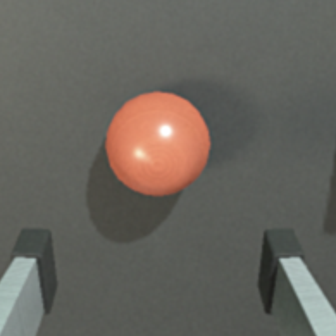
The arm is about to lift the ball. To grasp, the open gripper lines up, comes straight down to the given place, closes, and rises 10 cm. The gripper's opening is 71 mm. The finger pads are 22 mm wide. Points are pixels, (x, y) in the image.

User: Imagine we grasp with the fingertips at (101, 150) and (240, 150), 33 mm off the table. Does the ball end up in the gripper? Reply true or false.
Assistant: true
